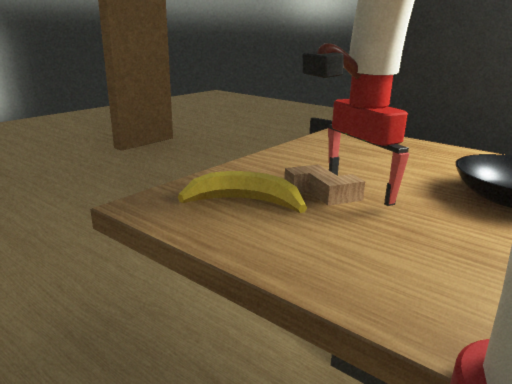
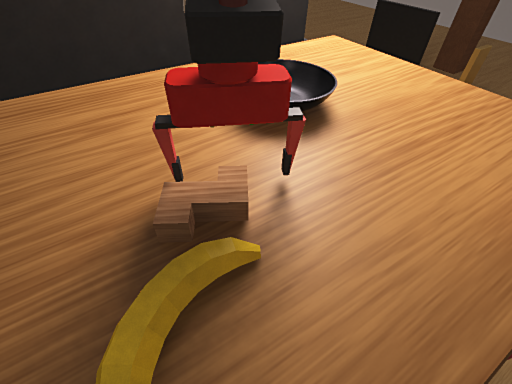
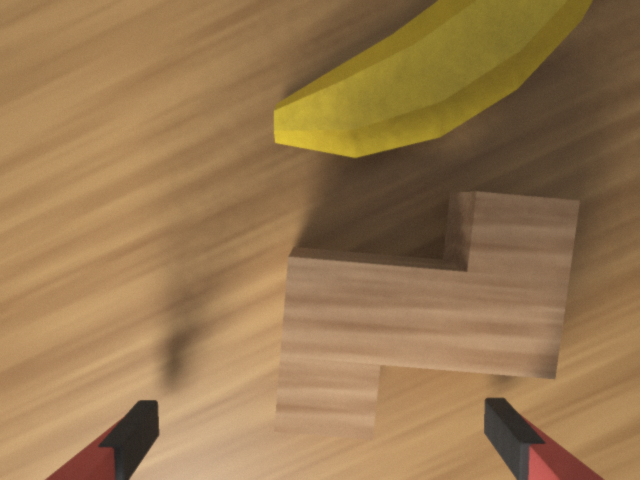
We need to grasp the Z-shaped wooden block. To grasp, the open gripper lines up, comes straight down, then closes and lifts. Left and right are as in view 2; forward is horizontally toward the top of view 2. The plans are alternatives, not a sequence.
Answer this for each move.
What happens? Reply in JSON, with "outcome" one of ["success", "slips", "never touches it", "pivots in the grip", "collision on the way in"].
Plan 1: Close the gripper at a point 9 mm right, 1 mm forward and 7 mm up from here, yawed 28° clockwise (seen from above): {"outcome": "slips"}
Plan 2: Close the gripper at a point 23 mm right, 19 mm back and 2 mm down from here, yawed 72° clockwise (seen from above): {"outcome": "slips"}
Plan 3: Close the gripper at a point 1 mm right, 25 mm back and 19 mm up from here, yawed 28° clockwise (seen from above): {"outcome": "never touches it"}
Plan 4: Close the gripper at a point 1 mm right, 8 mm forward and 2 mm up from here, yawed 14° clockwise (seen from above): {"outcome": "never touches it"}
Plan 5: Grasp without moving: {"outcome": "success"}
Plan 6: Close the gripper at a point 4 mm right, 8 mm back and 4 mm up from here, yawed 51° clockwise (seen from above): {"outcome": "slips"}
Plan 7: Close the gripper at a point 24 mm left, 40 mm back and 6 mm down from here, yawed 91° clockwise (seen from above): {"outcome": "collision on the way in"}
